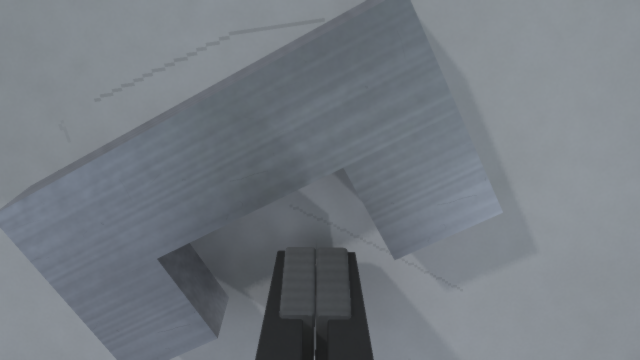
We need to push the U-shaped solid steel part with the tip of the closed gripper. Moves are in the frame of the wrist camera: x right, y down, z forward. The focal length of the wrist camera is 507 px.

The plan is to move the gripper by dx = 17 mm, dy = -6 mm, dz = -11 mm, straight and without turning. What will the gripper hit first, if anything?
The U-shaped solid steel part
